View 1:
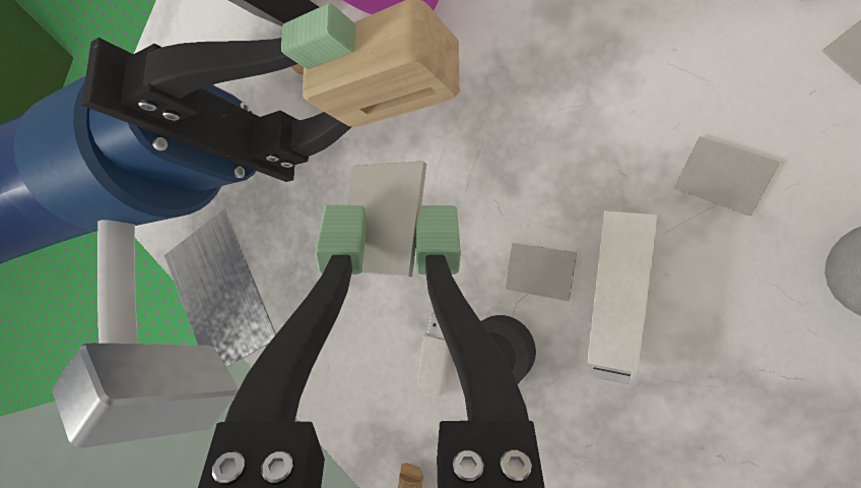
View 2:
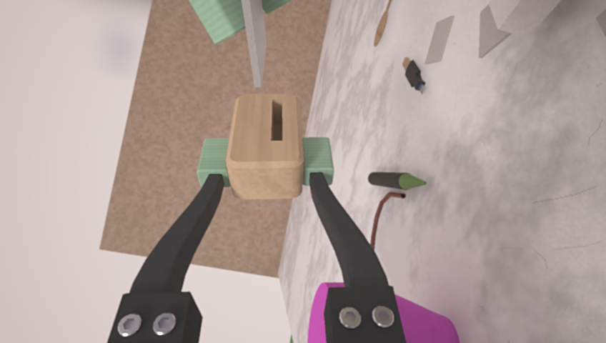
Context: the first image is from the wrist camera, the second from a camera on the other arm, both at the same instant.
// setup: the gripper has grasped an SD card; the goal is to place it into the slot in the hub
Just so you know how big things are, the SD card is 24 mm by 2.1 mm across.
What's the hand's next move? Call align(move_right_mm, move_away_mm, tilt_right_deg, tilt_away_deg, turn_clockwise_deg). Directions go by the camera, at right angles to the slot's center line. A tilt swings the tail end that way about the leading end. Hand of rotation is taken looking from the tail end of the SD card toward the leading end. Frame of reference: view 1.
align(2.2, 4.2, 7, -2, -3)
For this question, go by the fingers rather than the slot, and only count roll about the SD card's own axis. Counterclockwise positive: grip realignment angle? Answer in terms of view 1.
-29°
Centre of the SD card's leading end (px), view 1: (388, 164)
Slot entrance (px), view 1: (397, 101)
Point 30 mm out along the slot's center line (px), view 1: (396, 195)
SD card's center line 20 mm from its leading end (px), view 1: (379, 231)
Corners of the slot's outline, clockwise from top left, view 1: (359, 109), (430, 86), (437, 93), (367, 114)
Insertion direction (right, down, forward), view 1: [0.00, -0.98, 0.19]
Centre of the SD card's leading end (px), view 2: (261, 64)
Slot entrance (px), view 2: (277, 118)
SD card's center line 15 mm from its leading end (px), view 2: (255, 22)
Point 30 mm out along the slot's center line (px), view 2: (274, 42)
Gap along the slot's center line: 21.9 mm
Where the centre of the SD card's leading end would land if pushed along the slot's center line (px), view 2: (264, 117)
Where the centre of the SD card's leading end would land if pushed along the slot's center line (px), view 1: (389, 94)
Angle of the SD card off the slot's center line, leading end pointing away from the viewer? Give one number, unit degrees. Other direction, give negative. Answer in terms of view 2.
7
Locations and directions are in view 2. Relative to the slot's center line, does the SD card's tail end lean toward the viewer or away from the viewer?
Toward
